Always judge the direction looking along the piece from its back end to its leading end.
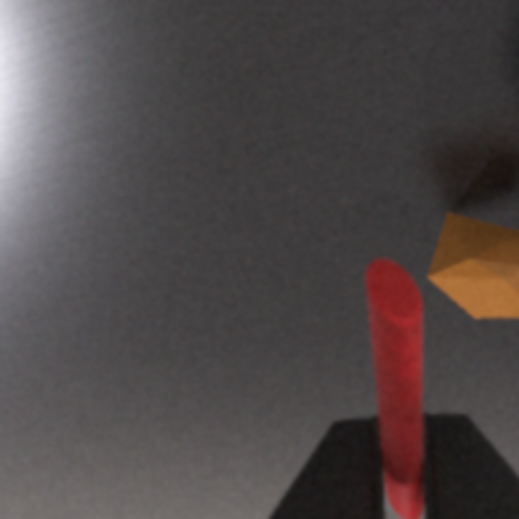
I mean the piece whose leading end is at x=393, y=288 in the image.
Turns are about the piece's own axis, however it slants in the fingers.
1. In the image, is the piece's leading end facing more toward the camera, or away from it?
Toward

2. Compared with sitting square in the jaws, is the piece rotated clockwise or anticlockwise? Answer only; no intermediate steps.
Clockwise
